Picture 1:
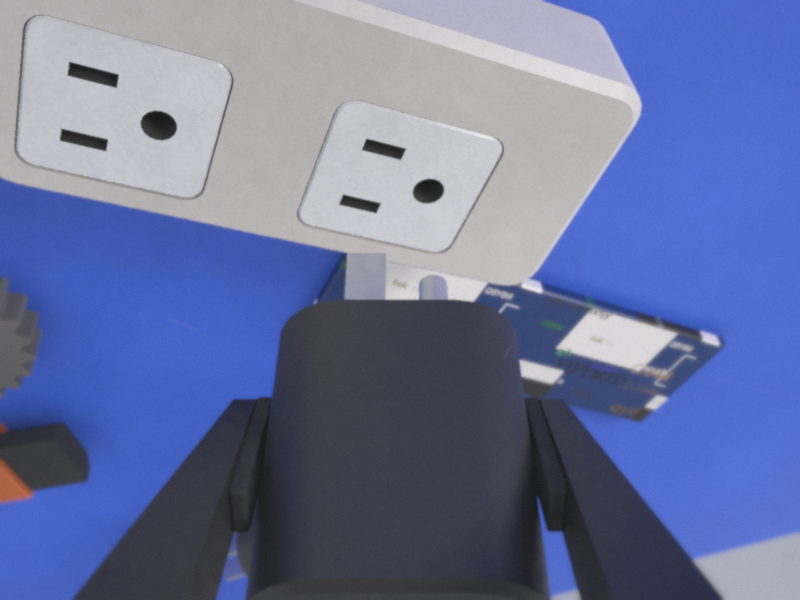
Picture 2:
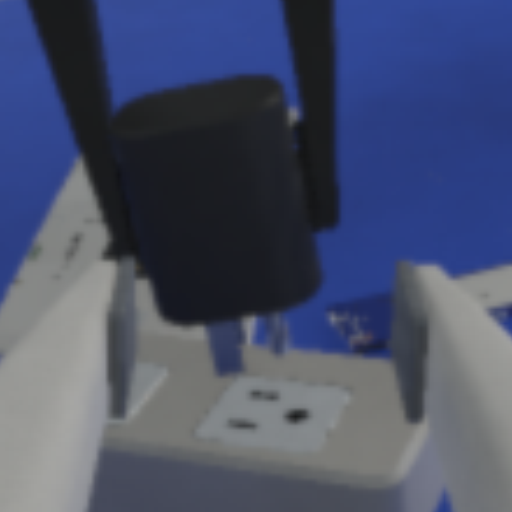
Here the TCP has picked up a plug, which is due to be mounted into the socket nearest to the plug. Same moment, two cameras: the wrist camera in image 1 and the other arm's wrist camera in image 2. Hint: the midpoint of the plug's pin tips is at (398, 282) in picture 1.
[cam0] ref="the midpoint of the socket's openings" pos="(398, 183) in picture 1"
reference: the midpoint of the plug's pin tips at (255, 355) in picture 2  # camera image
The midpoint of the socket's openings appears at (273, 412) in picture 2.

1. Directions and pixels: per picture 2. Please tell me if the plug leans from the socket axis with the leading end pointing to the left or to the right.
right
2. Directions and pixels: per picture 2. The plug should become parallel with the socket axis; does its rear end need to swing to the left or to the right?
right
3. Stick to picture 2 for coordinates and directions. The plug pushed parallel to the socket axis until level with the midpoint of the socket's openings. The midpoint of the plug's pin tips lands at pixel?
(264, 427)
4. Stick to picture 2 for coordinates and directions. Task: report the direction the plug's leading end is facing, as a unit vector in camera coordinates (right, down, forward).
[0.21, 0.89, 0.40]
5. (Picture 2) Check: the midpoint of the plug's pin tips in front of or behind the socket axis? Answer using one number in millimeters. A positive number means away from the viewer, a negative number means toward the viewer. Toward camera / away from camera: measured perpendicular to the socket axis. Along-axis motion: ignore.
-5.7
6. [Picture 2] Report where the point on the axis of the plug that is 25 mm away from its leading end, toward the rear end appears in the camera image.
(231, 256)
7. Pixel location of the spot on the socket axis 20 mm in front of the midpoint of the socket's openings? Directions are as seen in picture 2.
(264, 338)
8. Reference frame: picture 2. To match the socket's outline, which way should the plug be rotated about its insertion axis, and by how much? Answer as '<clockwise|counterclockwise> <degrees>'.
clockwise 21
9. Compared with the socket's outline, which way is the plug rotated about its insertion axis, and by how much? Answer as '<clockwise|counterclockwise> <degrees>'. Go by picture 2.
counterclockwise 21
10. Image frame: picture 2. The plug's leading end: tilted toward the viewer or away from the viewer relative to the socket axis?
toward
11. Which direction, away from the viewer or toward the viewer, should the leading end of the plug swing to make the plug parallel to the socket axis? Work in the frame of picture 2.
away
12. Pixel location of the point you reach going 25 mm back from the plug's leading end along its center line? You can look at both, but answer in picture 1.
(398, 399)
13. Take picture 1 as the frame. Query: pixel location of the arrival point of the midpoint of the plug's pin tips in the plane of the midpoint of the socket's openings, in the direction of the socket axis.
(388, 209)
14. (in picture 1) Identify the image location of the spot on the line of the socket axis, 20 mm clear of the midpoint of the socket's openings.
(410, 260)
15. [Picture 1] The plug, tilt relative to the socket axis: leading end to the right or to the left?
right
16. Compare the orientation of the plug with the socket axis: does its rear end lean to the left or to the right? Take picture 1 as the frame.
left
